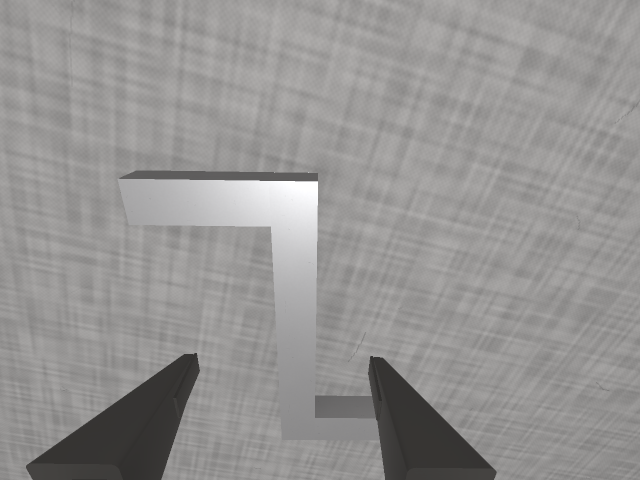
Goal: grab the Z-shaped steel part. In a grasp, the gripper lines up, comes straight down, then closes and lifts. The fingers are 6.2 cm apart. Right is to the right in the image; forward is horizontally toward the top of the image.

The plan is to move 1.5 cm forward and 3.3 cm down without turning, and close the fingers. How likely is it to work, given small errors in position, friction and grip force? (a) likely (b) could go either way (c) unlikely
a

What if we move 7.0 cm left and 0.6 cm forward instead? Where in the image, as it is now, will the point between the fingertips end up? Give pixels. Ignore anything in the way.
[86, 351]

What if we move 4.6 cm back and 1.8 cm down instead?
[292, 406]
